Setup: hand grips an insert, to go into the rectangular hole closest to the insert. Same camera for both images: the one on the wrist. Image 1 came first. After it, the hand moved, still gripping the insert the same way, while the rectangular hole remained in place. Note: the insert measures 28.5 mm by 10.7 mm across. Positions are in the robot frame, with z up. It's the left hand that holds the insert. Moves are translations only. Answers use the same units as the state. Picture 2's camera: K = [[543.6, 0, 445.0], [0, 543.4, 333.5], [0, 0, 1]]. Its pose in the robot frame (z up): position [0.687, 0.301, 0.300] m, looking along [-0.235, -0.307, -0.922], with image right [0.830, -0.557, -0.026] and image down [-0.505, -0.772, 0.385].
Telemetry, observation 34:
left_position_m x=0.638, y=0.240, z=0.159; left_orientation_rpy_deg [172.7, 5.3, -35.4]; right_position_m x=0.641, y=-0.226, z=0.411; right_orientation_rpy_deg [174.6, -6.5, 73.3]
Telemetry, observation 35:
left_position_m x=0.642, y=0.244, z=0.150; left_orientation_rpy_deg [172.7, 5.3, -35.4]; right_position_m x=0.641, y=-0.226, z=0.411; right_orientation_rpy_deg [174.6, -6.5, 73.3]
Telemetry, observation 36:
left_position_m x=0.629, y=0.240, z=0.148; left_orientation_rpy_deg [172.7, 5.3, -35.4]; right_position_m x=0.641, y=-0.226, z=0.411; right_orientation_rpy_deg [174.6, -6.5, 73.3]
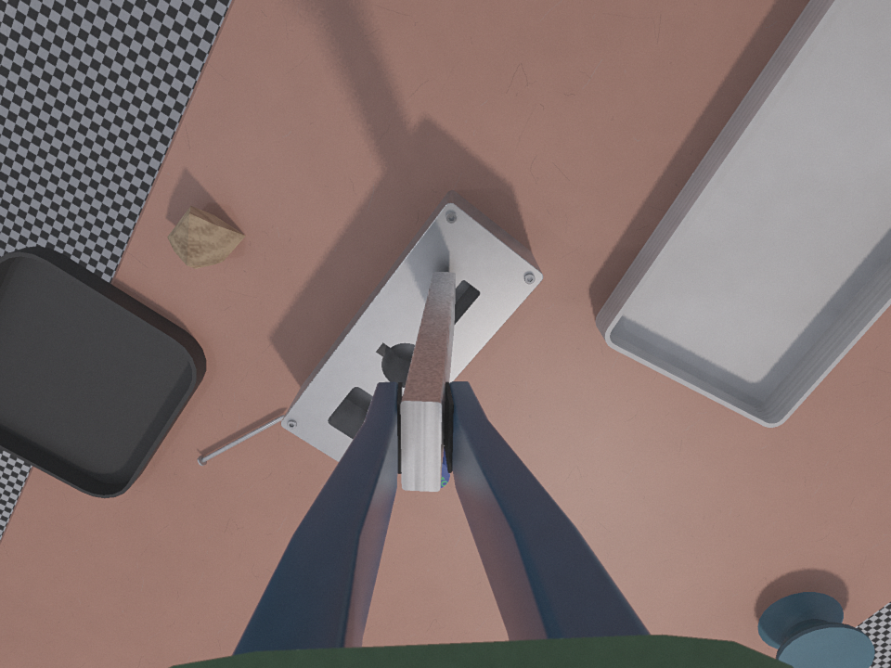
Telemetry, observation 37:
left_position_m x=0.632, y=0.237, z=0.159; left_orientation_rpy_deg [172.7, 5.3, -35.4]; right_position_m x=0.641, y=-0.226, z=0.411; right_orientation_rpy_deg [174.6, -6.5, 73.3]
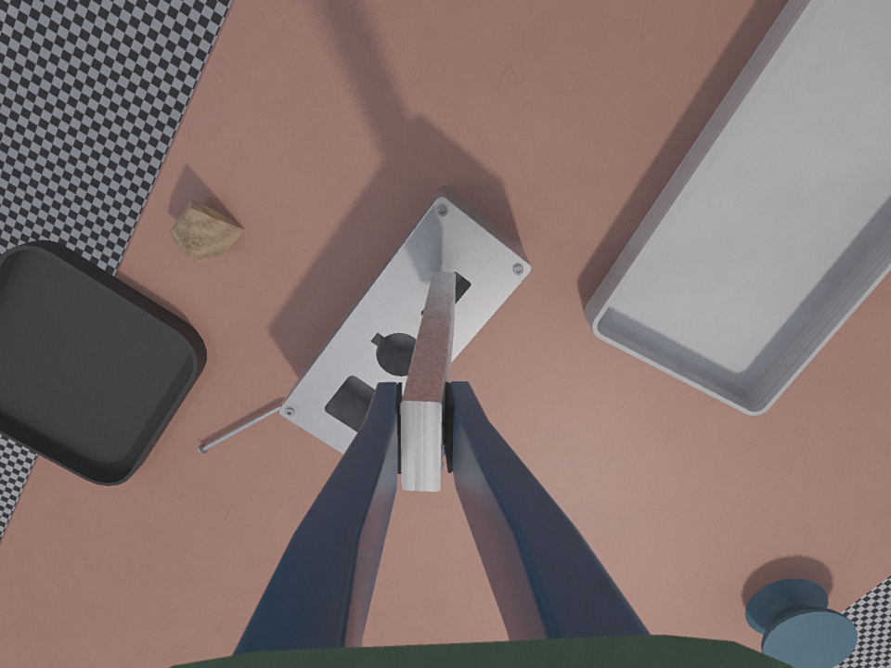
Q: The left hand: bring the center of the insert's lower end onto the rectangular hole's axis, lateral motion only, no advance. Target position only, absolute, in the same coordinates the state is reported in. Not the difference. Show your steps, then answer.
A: Now at x=0.632, y=0.237, z=0.159
Move by x=-0.003, y=-0.005, z=0.000
x: 0.632 - 0.003 = 0.629
y: 0.237 - 0.005 = 0.232
z: 0.159 + 0.000 = 0.159
So: x=0.629, y=0.232, z=0.159
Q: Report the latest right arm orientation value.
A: [174.6, -6.5, 73.3]
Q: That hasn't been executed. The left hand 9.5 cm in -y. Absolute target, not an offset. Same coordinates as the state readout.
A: x=0.632, y=0.142, z=0.159
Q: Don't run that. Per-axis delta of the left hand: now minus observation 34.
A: x=-0.006, y=-0.003, z=0.000
